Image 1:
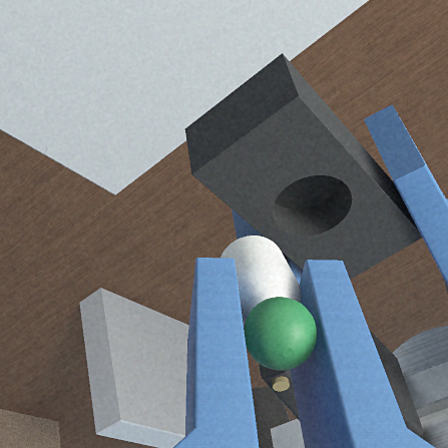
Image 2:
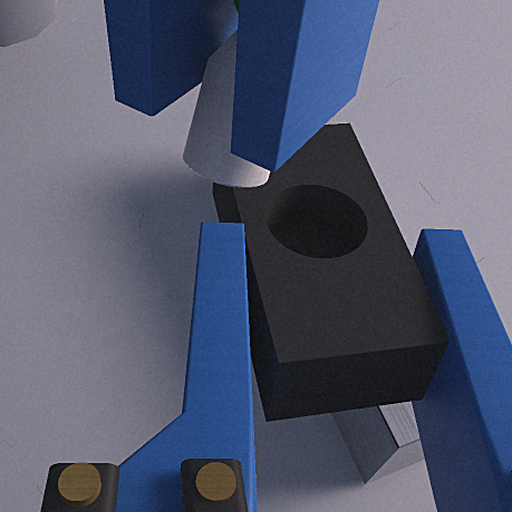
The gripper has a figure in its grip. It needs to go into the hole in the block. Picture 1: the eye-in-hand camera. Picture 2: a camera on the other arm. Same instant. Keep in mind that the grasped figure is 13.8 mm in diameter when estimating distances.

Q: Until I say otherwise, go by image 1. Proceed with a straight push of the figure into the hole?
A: Not yet. Tilt the figure's back end 7° left and 21° farther from the camera, pivoting on its leading end. Move the figure 15.6 mm right and 2.8 mm closer to the camera. Then push it straight in.
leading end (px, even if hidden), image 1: [250, 265]
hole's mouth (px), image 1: [312, 206]
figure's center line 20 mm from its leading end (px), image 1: [270, 310]
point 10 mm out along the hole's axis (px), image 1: [323, 239]
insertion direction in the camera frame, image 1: [-0.09, -0.69, 0.72]
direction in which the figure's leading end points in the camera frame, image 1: [-0.10, -0.37, 0.92]
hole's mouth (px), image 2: [316, 219]
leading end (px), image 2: [224, 168]
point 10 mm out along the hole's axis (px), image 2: [326, 175]
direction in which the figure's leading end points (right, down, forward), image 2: [-0.28, 0.87, 0.40]
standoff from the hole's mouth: 9.2 mm
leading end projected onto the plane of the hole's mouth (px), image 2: [221, 210]
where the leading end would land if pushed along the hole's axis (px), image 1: [244, 235]

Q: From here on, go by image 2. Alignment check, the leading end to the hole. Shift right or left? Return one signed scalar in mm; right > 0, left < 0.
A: 15.8

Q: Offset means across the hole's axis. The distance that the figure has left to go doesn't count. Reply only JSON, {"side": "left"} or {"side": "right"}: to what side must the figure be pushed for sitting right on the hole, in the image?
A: {"side": "right"}
